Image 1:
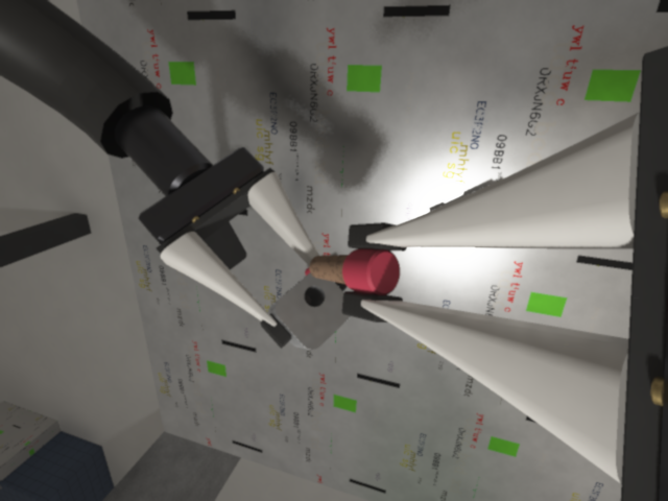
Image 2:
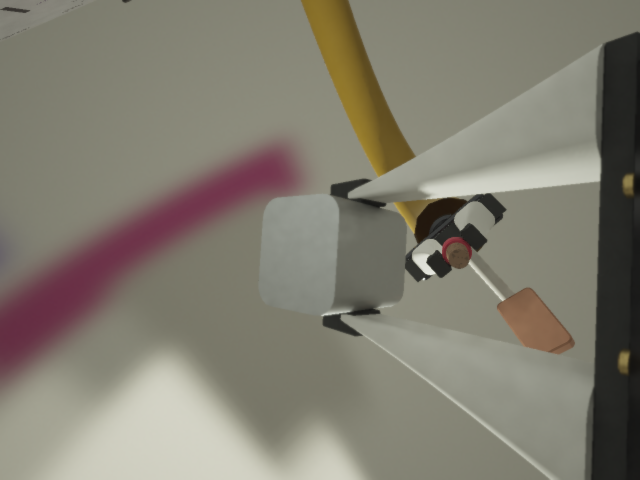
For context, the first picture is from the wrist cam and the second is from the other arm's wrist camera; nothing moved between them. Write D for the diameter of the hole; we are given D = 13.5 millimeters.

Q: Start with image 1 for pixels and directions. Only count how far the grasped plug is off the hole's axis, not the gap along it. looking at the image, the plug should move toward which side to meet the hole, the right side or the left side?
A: the right side

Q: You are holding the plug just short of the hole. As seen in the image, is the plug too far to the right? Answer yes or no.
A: No

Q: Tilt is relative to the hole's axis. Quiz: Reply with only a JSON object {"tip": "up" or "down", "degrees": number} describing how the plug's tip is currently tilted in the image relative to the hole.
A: {"tip": "up", "degrees": 11}

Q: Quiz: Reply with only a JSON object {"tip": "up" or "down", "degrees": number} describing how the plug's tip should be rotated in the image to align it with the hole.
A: {"tip": "down", "degrees": 11}

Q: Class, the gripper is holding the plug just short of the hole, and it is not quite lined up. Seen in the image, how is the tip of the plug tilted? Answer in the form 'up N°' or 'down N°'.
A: up 11°

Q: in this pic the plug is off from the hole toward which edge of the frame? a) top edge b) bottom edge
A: a

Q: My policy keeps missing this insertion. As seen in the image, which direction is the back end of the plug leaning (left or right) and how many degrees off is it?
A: Right, 21 degrees
